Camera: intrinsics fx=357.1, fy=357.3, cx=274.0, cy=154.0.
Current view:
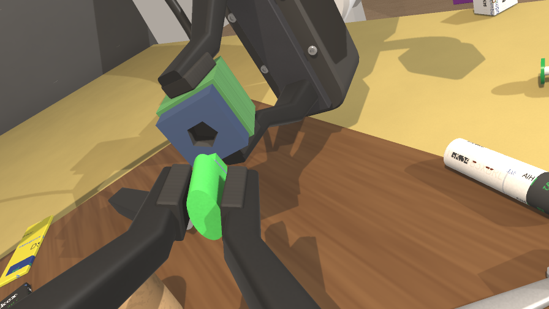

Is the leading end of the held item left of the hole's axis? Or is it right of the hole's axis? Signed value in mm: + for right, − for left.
5.7
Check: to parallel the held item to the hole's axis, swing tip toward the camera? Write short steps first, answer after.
If it were straight, the held item would be seen about 36° from end-on
It's seen about 30° from end-on
Its back end leans 36 - 30 = 6° toward the camera, so its tip points away from the camera
Answer: Yes
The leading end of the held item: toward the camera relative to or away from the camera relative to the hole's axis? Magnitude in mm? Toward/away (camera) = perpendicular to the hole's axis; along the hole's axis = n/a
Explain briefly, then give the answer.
Tip at [211, 165], hole at [202, 135]
Gap along the axis ≈ 10.4 mm
Pushed straight in, it lands at [214, 150]
Its miss has a component of 11.6 px away from the camera
Scale that way ≈ 2.23 px/mm
Offset = 11.6 / 2.23 = 5.2 mm
Answer: Away, 5.2 mm
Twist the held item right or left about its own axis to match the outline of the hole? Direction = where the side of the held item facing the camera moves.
Left
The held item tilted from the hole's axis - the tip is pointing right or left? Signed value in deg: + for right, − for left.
-3
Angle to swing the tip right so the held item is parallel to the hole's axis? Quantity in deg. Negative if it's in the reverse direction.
3
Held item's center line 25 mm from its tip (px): [206, 207]
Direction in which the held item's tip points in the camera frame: [-0.10, -0.47, 0.88]
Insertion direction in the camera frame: [-0.03, -0.54, 0.84]
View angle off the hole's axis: 31 degrees
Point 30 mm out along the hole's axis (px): [188, 184]
